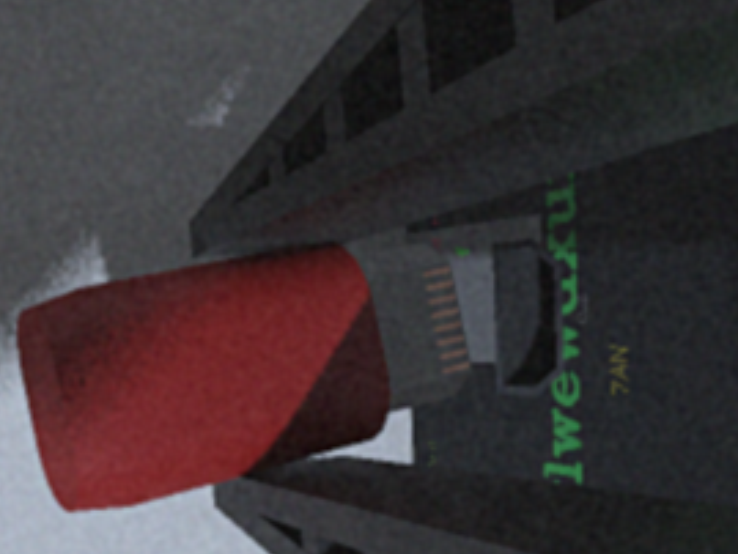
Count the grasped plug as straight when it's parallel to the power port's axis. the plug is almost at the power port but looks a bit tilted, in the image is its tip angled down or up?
its tip is angled up.
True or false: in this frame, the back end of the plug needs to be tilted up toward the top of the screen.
True
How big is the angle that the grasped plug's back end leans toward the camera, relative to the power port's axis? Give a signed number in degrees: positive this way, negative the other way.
+1
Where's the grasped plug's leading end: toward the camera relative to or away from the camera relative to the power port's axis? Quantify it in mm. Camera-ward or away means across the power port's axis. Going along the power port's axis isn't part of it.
toward, 10.4 mm
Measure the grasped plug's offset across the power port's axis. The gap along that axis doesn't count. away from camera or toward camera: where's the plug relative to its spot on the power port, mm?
toward camera, 10.4 mm
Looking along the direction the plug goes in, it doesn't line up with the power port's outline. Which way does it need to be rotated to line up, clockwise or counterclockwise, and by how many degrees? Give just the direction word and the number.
clockwise 4
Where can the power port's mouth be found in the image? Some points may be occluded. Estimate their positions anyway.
(527, 318)
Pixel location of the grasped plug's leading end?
(434, 319)
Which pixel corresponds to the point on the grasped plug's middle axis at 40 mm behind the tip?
(117, 393)
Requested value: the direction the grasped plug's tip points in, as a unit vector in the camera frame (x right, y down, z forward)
[0.92, -0.20, 0.34]
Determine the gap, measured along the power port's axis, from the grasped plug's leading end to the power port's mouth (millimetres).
22.3 mm
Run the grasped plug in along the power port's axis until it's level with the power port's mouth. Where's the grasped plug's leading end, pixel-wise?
(586, 313)
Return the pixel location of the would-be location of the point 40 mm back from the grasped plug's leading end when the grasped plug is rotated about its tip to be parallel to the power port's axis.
(109, 332)
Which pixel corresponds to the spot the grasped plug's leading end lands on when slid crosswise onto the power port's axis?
(384, 324)
